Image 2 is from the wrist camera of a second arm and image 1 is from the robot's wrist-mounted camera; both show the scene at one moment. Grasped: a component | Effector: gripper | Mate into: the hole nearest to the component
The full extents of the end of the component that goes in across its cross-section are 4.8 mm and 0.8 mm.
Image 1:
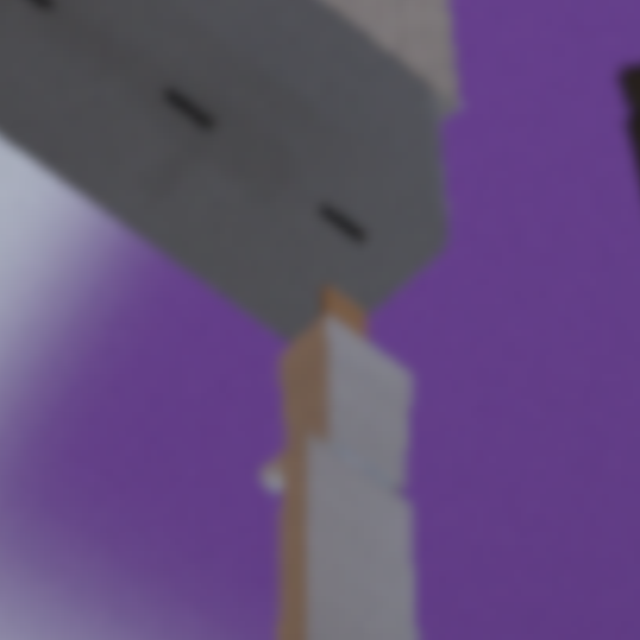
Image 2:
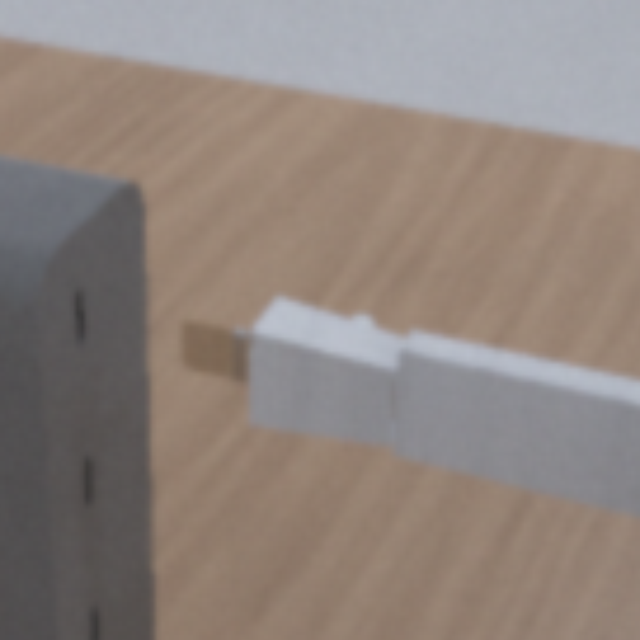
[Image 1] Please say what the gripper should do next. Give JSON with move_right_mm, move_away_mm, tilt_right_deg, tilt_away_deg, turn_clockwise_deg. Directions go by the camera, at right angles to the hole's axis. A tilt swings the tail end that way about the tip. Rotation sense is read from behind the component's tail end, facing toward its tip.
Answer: {"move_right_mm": 0.0, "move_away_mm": 0.0, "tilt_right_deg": 0, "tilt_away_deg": 0, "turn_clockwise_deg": 0}
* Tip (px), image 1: x=344, y=301
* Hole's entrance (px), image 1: x=343, y=223
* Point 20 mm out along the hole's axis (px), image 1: x=345, y=401
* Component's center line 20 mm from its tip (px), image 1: x=346, y=501
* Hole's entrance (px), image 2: x=80, y=317
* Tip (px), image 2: x=184, y=342
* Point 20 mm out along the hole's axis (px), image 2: x=307, y=371
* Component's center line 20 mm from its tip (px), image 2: x=425, y=399
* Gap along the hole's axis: 9 mm
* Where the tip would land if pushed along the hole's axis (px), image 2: x=80, y=317
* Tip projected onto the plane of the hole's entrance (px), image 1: x=343, y=223
